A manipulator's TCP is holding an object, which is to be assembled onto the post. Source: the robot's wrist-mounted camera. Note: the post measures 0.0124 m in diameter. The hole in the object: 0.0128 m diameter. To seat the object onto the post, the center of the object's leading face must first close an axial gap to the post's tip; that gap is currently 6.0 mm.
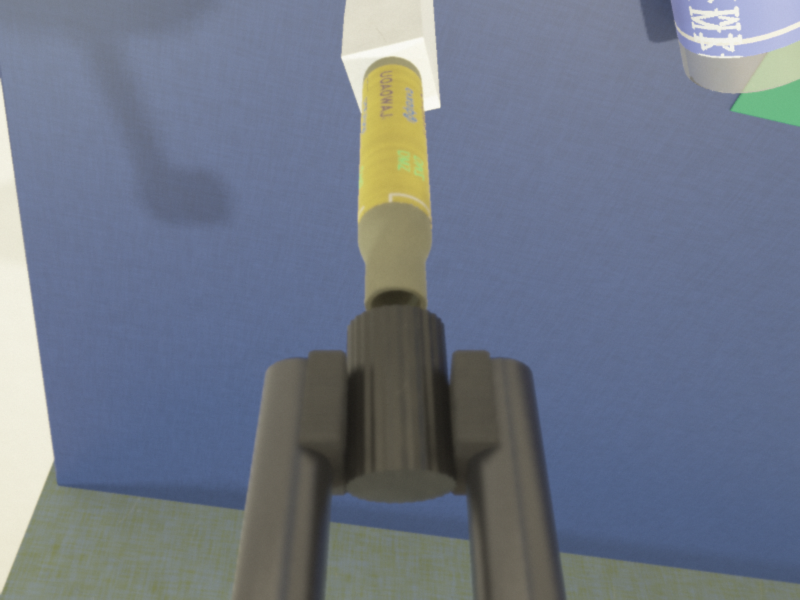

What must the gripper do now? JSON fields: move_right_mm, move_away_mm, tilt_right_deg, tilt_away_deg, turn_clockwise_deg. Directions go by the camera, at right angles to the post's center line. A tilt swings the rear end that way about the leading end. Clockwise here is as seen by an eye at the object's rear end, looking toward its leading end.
{"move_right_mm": 0.1, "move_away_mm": 0.1, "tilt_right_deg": -1, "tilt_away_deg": -7, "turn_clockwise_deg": 0}
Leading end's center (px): (395, 330)
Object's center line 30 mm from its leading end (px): (401, 486)
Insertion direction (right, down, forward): [-0.02, -0.77, 0.64]
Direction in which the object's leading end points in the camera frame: [-0.03, -0.84, 0.54]
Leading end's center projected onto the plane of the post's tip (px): (395, 305)
